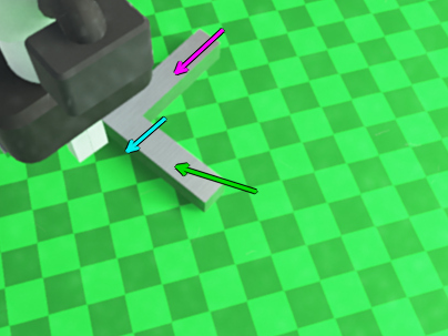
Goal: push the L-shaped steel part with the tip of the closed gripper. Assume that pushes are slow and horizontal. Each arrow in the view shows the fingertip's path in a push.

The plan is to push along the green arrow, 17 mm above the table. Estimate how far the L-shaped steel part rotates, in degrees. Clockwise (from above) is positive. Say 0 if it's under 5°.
18
